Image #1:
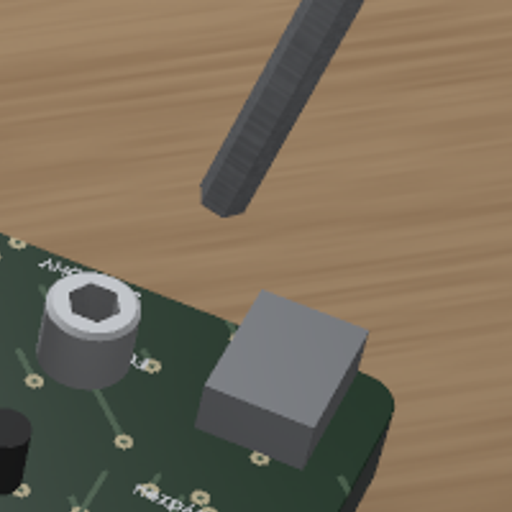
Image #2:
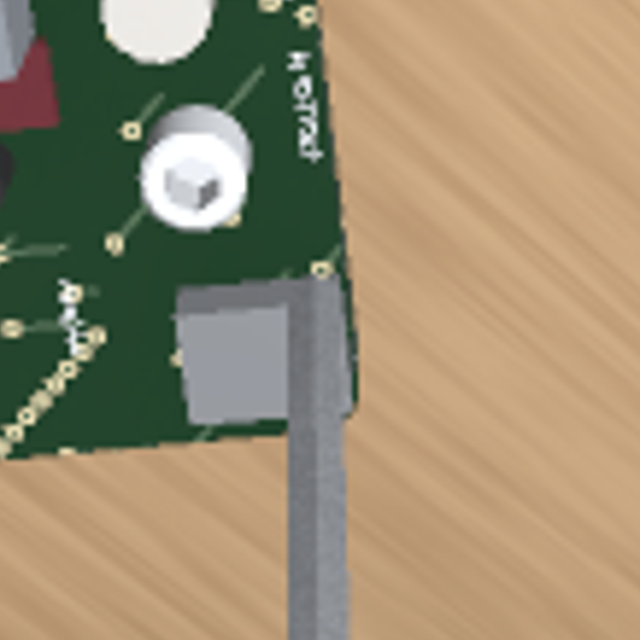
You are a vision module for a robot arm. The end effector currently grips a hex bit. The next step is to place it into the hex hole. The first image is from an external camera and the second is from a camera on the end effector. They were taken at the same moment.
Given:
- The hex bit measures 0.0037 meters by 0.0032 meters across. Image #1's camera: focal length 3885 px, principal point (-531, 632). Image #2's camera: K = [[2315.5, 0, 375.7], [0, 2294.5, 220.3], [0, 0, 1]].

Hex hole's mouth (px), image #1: (94, 302)
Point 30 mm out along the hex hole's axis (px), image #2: (152, 401)
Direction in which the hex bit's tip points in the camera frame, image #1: [-0.20, 0.55, 0.81]
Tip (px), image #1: (220, 200)
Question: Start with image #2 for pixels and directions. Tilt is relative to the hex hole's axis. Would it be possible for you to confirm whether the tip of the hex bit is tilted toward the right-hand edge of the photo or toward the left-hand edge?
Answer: It is tilted toward the left-hand edge.
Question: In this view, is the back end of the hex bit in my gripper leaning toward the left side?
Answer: No
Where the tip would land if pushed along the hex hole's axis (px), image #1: (205, 267)
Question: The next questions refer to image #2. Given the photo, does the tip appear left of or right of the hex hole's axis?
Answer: Right
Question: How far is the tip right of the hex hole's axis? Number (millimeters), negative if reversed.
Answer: 8.3
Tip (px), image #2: (313, 295)
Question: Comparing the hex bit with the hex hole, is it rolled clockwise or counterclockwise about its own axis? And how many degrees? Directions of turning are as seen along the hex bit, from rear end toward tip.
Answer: 6° clockwise
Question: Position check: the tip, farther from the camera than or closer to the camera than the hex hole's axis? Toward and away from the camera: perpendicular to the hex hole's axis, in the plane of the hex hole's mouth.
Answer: Farther
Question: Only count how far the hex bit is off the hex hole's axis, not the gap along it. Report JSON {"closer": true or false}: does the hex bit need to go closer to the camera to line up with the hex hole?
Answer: {"closer": true}
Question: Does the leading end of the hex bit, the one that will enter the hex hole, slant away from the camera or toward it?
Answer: toward
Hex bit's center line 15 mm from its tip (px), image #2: (315, 452)
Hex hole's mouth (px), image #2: (192, 184)
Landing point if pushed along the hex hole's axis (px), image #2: (315, 252)
